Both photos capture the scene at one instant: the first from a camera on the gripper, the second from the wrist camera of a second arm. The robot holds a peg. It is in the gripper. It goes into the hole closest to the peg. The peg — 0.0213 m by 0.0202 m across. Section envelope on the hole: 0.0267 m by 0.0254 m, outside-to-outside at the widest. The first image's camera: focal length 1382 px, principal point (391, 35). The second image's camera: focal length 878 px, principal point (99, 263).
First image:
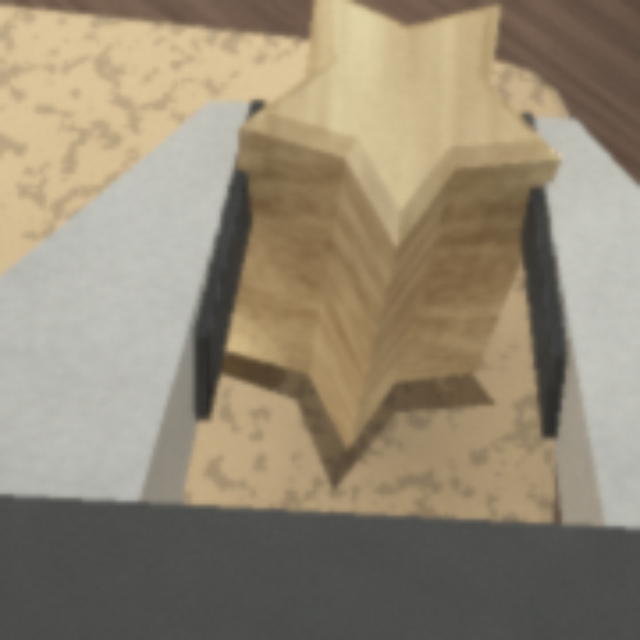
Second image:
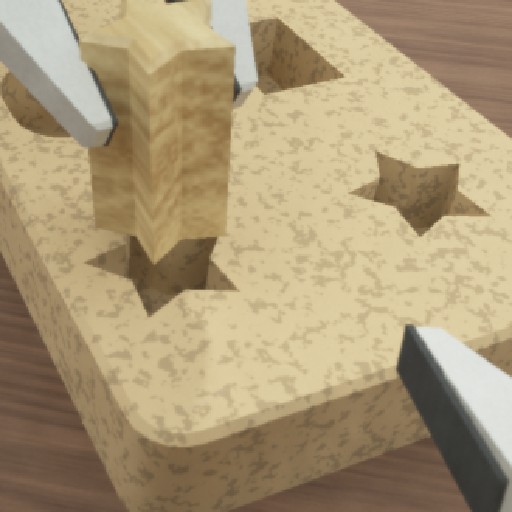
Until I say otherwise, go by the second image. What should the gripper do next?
Tilt the peg's tail end 4° to the right and 2° away from the viewer, pivoting on its bottom. Twist it 4° clockwise, as seen from its tail end. Shift the peg 1.1 mm to the right and 1.7 mm toward the viewer. Then guide it straight in.
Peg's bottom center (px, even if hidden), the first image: (354, 329)
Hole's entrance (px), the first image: (355, 342)
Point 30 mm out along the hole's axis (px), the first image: (358, 167)
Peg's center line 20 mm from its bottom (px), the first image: (378, 215)
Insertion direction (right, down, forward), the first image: [-0.03, 0.61, 0.79]
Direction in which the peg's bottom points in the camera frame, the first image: [-0.11, 0.60, 0.79]
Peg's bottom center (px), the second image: (162, 222)
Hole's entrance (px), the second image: (165, 259)
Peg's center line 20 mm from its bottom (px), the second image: (160, 123)
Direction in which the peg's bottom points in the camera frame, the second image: [0.06, 0.71, 0.70]
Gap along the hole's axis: 6.8 mm
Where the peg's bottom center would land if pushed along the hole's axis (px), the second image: (159, 252)
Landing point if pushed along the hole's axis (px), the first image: (353, 362)
